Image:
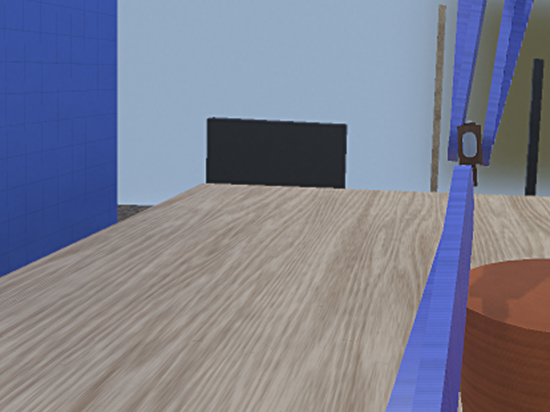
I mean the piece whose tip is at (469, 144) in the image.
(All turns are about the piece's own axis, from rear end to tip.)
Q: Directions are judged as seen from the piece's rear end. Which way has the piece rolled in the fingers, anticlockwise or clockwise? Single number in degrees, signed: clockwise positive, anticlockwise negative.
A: +11
